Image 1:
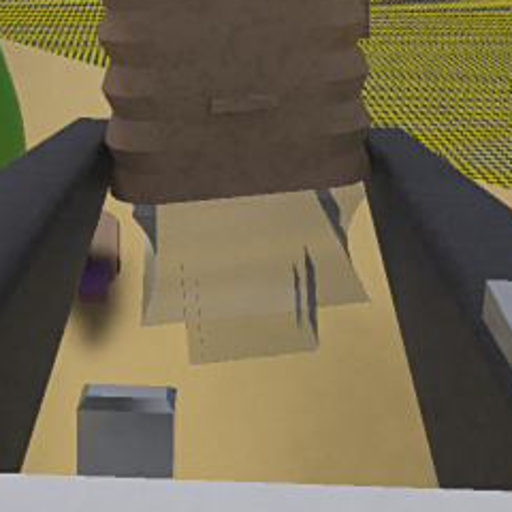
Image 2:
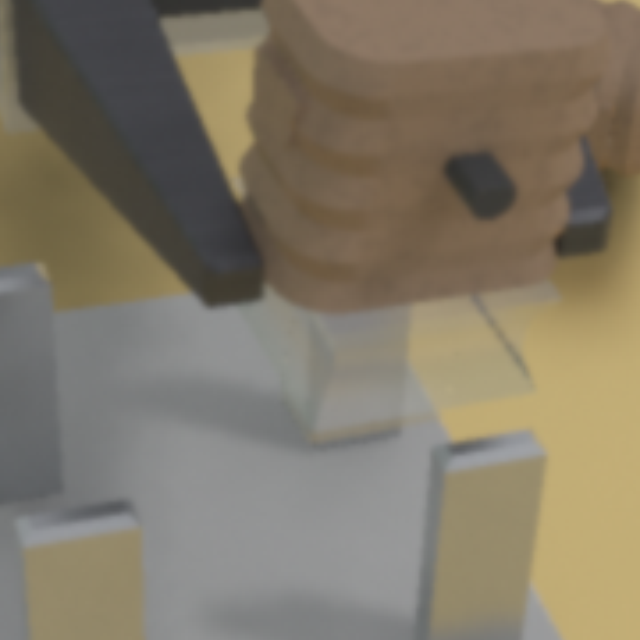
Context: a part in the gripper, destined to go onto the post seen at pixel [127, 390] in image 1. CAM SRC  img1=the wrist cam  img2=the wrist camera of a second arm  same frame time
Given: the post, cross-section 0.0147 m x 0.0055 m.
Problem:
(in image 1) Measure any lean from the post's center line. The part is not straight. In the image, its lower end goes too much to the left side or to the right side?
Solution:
right
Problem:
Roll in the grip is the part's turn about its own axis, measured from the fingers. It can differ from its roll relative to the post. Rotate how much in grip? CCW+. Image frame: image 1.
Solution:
-6°
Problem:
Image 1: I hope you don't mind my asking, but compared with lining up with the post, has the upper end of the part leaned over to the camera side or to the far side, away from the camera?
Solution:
Far side
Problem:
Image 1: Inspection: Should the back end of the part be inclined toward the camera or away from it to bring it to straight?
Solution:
The back end should be inclined 4° toward the camera.
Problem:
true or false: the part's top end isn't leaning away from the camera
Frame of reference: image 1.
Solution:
false
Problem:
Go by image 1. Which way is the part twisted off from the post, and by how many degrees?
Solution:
Counterclockwise, 6°
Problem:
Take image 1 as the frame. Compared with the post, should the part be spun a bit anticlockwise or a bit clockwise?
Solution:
clockwise
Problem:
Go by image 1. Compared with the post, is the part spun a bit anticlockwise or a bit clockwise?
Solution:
anticlockwise
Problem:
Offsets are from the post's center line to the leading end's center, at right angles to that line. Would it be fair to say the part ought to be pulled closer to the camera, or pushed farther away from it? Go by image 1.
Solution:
pushed
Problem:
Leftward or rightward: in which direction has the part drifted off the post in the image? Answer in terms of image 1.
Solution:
Rightward
